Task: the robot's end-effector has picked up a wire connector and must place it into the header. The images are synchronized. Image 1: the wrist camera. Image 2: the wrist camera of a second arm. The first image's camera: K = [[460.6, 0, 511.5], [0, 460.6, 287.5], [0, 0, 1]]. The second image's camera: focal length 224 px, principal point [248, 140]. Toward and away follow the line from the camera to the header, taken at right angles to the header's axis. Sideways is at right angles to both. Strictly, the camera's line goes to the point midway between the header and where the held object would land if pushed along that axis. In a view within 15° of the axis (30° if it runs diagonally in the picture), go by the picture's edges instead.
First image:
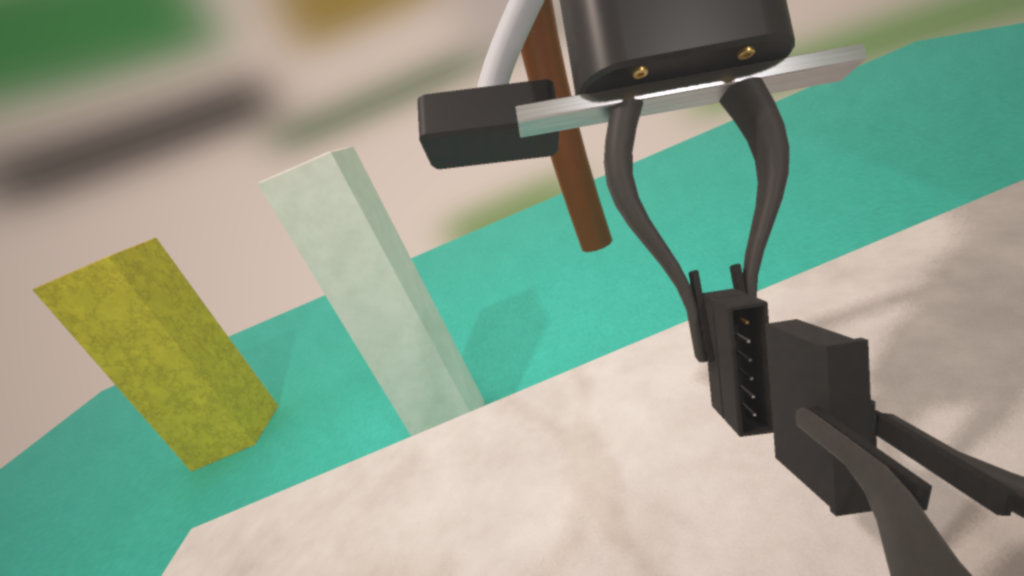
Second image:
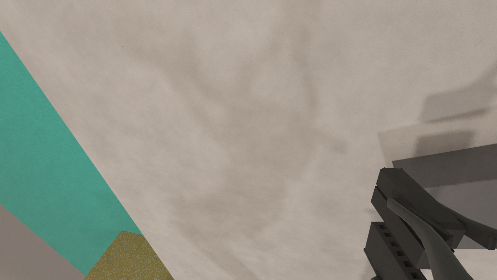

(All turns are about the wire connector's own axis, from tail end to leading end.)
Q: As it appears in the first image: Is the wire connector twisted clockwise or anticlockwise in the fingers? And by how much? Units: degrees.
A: anticlockwise, 11 deg

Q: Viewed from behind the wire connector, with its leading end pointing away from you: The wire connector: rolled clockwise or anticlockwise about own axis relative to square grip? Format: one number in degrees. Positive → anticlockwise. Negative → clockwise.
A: +11

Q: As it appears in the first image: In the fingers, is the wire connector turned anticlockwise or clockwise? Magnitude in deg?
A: anticlockwise, 11 deg
